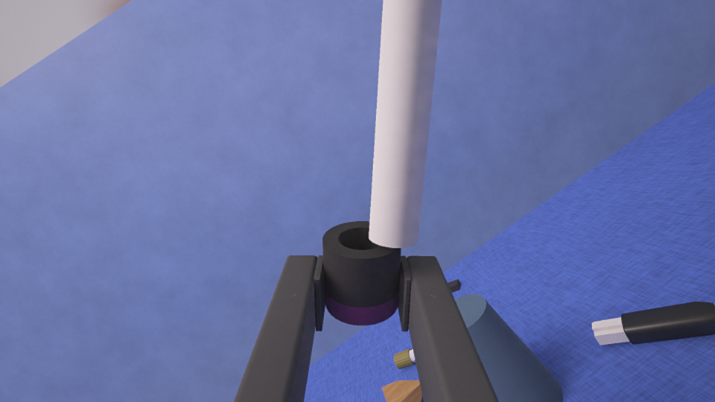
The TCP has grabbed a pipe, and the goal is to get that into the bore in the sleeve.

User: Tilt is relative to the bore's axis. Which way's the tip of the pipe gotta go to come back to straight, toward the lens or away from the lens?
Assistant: Away
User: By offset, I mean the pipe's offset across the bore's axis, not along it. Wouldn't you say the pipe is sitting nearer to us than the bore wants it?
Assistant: Yes
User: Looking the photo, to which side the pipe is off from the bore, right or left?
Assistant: Right
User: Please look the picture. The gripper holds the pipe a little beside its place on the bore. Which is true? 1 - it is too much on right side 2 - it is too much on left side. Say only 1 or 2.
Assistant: 1
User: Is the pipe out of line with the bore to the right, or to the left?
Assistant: right
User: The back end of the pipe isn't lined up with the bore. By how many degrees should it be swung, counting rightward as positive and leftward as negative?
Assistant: -2°
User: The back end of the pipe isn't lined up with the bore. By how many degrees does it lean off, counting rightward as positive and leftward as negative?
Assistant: +2°
